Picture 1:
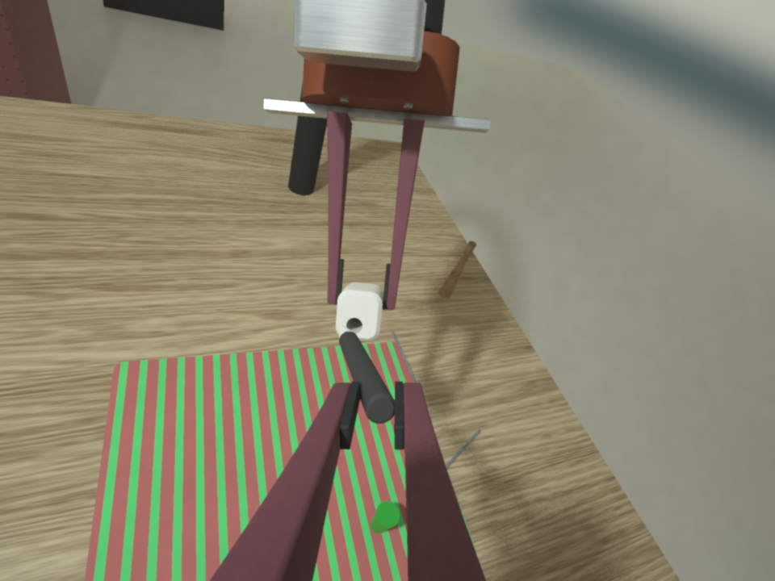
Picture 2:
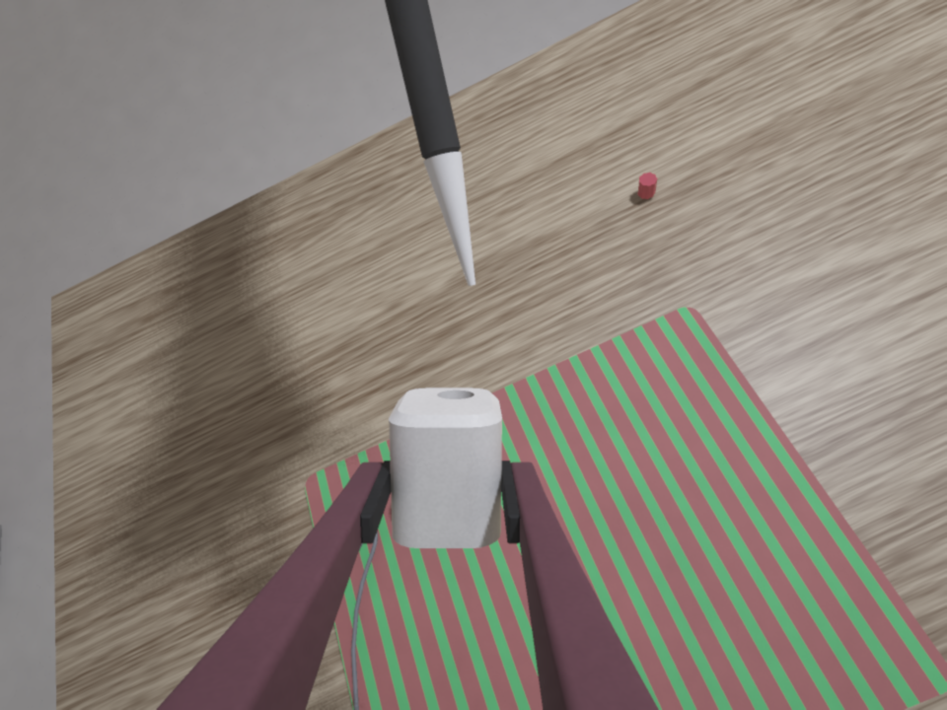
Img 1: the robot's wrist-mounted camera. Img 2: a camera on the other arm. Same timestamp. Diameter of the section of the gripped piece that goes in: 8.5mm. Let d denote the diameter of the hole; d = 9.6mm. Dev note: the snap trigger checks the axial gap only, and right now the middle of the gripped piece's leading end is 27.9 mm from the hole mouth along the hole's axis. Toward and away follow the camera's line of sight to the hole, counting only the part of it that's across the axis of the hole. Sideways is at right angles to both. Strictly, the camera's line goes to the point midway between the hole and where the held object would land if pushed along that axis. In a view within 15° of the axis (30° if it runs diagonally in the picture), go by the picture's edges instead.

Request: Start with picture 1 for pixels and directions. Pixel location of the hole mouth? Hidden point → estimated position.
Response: (354, 325)
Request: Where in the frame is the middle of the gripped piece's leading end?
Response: (341, 326)
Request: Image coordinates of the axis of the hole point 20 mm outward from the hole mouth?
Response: (350, 335)
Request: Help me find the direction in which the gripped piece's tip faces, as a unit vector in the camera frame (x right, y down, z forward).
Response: [-0.21, -0.13, 0.97]
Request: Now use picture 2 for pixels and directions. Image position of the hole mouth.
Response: (455, 394)
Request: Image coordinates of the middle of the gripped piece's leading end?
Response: (471, 284)
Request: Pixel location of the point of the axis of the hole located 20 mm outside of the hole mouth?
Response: (455, 316)
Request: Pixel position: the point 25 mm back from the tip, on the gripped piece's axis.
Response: (446, 174)
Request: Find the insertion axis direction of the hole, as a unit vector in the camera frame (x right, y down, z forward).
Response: [0.00, 0.99, 0.17]
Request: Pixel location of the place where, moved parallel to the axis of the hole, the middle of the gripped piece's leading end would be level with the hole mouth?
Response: (471, 401)
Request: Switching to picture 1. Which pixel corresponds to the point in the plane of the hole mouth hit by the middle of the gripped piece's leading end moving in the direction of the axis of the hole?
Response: (348, 313)
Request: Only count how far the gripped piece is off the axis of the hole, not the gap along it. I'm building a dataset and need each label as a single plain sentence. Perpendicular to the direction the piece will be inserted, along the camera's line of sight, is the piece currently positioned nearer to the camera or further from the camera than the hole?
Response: It is positioned nearer to the camera.
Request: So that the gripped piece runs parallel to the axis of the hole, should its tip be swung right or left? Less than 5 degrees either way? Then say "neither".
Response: right
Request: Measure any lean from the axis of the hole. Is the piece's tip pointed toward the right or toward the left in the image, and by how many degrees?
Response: Toward the left, 11.2°
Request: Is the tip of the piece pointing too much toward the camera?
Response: No
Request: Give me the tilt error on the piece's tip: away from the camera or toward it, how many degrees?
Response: Away from the camera, 7.6°
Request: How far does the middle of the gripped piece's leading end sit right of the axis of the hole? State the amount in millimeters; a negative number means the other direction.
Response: -6.1
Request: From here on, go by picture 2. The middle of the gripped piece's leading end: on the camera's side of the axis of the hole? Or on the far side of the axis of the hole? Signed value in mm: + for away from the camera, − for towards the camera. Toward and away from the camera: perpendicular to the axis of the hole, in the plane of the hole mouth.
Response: -6.9
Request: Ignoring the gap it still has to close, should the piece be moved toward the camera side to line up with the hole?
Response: No
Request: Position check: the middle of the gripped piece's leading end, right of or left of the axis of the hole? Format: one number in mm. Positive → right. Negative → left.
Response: 4.0
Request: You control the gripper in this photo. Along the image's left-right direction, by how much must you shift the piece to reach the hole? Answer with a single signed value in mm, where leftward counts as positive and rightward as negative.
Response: +4.0 mm
